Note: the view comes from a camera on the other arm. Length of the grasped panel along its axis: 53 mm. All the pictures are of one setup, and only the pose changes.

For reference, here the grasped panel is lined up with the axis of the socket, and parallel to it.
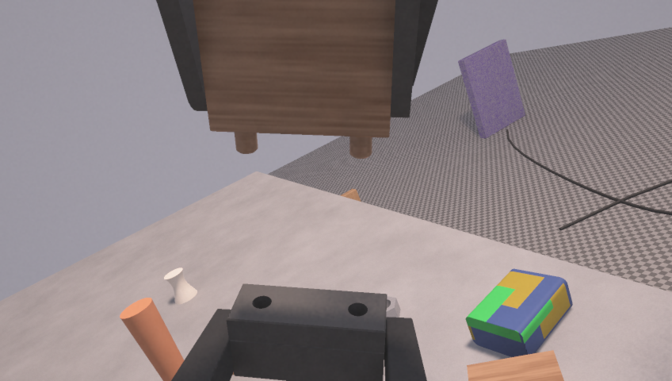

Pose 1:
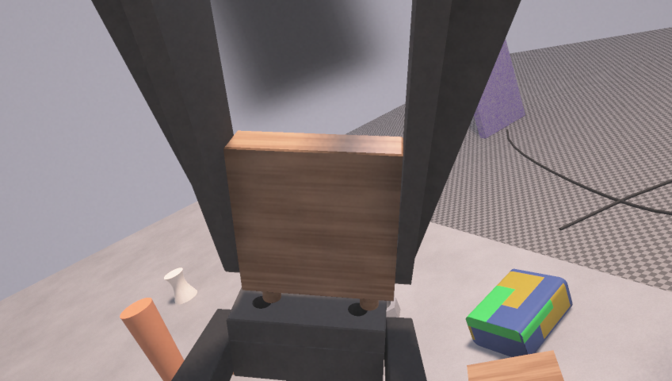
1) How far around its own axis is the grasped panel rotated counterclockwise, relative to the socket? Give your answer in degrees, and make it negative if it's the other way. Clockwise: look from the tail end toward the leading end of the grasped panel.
0

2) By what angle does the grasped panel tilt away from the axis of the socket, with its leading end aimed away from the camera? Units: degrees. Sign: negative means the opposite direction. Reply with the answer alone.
2

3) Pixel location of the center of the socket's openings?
(309, 305)

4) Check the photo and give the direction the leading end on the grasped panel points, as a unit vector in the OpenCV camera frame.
[0.01, 0.87, 0.49]

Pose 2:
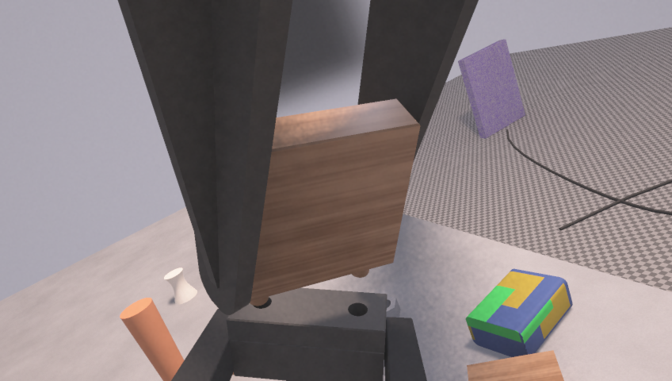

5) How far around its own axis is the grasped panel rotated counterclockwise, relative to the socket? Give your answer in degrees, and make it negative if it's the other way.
28

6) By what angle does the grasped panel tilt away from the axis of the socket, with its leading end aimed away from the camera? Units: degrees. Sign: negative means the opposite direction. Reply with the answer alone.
14

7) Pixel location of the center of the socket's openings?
(309, 305)

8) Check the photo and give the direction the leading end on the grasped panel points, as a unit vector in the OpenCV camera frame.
[-0.05, 0.75, 0.65]

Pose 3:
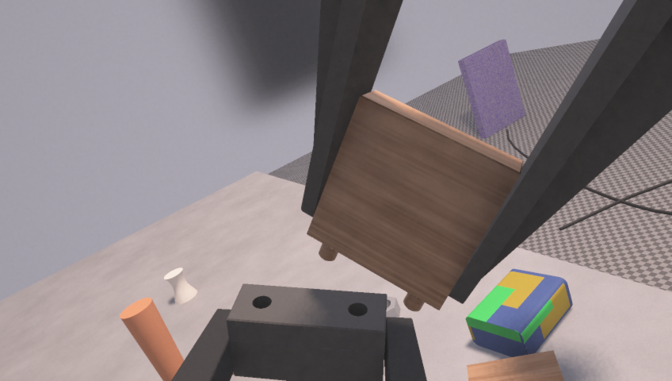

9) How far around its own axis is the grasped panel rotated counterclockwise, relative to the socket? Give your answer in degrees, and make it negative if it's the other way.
-18

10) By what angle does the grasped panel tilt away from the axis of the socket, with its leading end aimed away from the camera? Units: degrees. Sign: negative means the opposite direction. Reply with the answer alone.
1

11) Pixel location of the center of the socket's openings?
(309, 305)

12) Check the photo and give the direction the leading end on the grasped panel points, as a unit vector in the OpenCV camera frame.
[-0.33, 0.83, 0.45]

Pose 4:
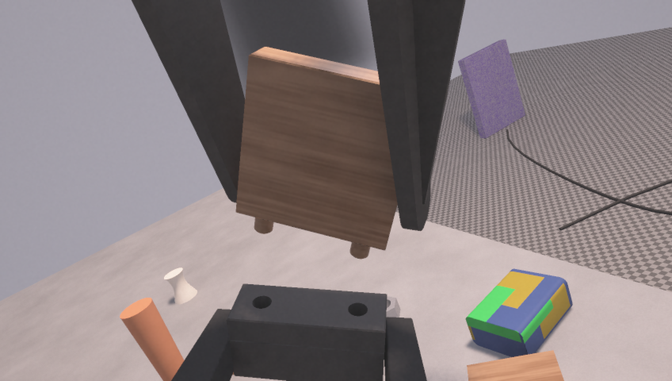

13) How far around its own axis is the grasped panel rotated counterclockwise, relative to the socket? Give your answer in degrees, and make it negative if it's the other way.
-5

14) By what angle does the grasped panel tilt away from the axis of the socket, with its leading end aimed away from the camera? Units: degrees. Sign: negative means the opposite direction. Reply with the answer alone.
1

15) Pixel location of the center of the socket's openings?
(309, 305)

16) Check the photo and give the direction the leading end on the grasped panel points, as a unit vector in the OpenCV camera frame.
[-0.17, 0.87, 0.46]
